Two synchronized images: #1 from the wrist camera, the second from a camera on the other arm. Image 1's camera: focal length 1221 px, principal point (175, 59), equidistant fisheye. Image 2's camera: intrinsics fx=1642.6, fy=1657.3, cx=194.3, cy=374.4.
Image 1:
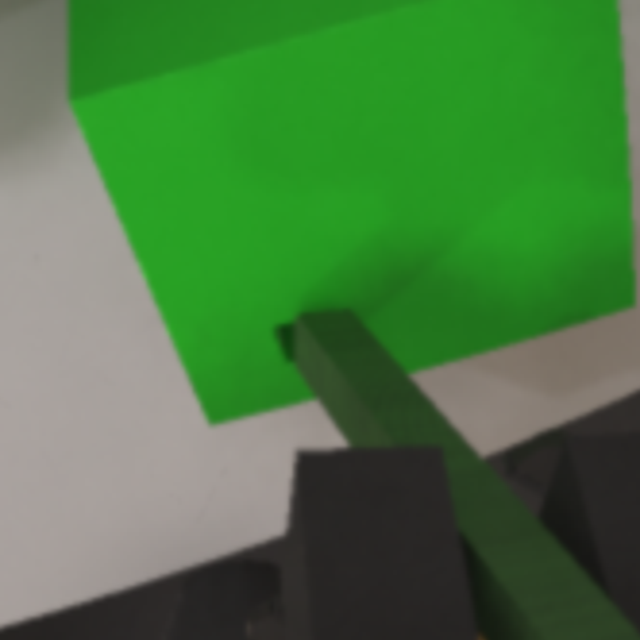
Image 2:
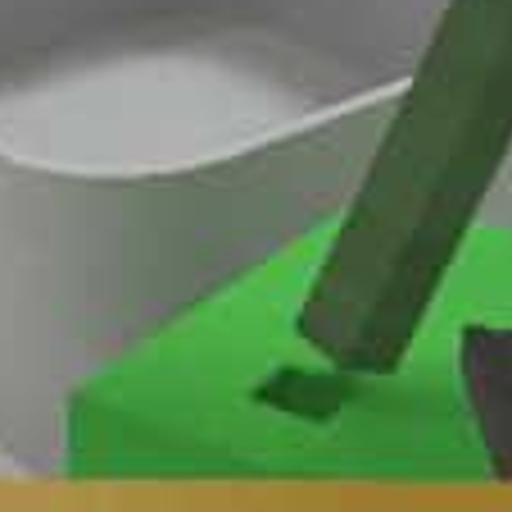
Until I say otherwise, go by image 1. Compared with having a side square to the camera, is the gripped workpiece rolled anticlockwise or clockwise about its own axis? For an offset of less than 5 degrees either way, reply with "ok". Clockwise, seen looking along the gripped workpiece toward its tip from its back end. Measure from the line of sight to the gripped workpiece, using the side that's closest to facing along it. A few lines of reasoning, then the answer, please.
Across its tip, its midline runs from (297, 338) to (344, 333)
Square to the camera, that would run from (301, 351) to (340, 321)
So it's rolled about 36° clockwise
Final answer: clockwise
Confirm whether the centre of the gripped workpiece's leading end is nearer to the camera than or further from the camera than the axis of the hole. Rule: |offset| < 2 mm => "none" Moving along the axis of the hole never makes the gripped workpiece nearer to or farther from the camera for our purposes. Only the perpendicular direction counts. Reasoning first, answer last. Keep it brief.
Image 1: tip at (321, 336), hole at (310, 340)
Image 2: tip at (341, 354), hole at (304, 390)
Let g be the gap along the axis, d the offset away from image 1's camera, and s the offset to the right in image 1
s ≈ 1.6 mm
In image 1 it looks -0.2 mm out along the axis: 0.74 g + 0.67 d = -0.2
In image 2 it looks 3.9 mm out along the axis: 0.87 g - 0.42 d - 0.24 s = 3.9
Solving: g = 3.1 mm, d = -3.7 mm
Final answer: nearer
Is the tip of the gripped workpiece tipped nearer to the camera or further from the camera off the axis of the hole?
further
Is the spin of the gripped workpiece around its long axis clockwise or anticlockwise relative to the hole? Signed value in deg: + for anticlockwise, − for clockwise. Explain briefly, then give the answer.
Across its tip, its midline runs from (297, 338) to (344, 333)
Matched to the hole, that would run from (298, 345) to (343, 326)
So it's rolled about 19° clockwise
Final answer: -19
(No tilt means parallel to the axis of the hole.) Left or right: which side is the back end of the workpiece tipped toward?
Right
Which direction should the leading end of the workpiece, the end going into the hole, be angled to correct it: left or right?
right
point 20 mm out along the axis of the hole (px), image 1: (334, 451)
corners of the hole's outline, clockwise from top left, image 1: (274, 328), (333, 312), (344, 351), (287, 366)
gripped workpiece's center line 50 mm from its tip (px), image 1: (465, 520)
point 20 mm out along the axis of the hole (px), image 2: (321, 198)
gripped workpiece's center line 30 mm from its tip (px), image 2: (482, 68)
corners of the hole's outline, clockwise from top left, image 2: (245, 394), (288, 362), (362, 386), (321, 421)
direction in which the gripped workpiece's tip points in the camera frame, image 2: [-0.41, 0.87, 0.28]
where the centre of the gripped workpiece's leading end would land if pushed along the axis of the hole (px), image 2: (338, 382)
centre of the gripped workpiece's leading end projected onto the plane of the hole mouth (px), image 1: (317, 320)
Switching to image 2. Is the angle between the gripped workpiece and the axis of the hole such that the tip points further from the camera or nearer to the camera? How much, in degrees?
nearer, 13 degrees
